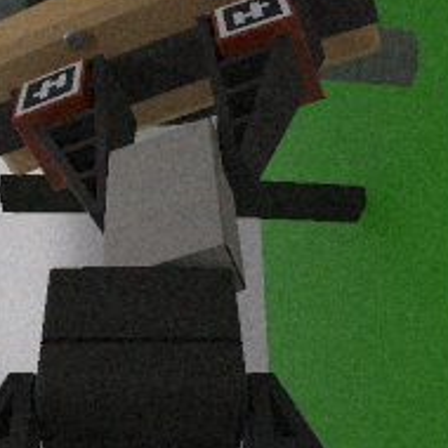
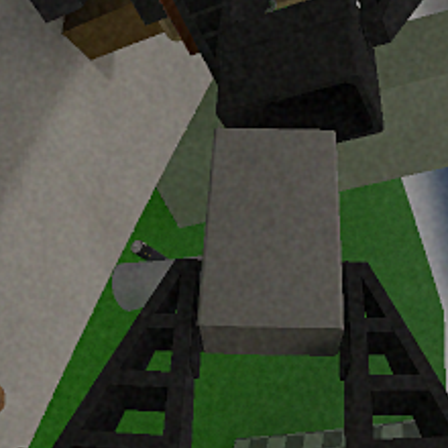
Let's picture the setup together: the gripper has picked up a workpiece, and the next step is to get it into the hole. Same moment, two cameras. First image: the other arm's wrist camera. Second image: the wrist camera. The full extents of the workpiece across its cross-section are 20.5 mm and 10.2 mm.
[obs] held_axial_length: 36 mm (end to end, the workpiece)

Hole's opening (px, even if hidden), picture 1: [141, 305]
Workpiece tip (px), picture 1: [173, 285]
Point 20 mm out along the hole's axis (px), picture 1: [141, 222]
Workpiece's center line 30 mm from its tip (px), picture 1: [169, 174]
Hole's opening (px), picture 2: [301, 122]
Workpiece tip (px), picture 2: [274, 148]
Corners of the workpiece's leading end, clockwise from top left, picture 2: [213, 127], [336, 130], [331, 167], [217, 165]
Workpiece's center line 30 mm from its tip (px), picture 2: [270, 303]
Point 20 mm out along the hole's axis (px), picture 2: [302, 216]
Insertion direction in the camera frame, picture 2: [0.02, -0.83, 0.55]
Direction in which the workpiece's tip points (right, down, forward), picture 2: [0.03, -0.83, 0.55]
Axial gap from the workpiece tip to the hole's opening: 4.4 mm
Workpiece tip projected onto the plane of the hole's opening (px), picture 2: [274, 129]
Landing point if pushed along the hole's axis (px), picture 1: [174, 305]

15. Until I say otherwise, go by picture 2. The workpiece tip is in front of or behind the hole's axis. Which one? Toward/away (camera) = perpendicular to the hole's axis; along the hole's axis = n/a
Behind

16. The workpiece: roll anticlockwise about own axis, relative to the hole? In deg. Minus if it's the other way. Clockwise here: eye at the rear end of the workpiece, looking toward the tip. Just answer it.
-23

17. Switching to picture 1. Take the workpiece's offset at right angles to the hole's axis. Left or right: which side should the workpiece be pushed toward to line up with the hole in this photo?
left
